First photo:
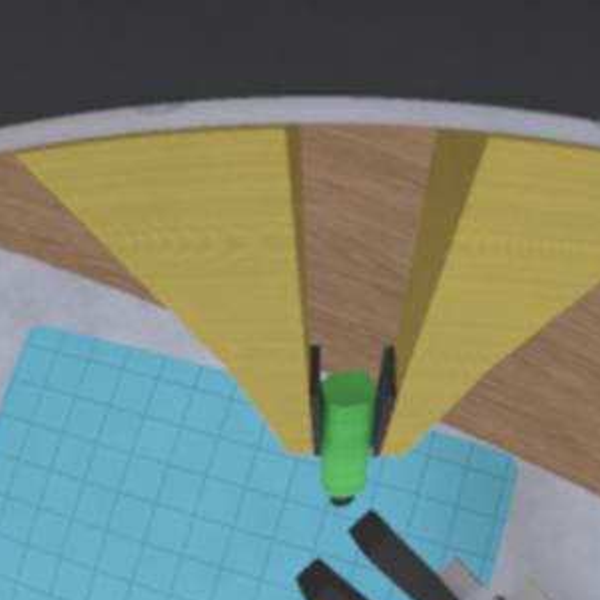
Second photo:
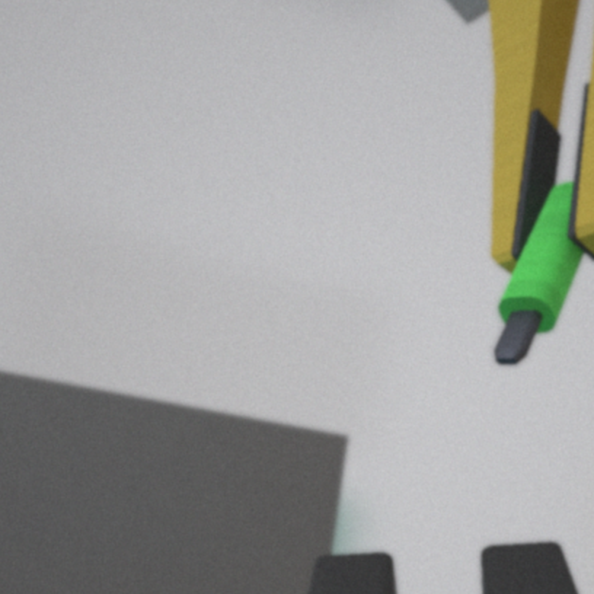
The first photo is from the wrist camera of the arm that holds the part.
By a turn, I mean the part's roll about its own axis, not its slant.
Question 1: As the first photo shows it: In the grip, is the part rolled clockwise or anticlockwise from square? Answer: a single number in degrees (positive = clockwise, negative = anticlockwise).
-12
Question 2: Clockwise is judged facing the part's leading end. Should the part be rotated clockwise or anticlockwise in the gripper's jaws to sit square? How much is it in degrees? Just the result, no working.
Anticlockwise, 12°
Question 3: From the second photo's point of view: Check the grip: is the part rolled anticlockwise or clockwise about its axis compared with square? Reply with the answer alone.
Clockwise
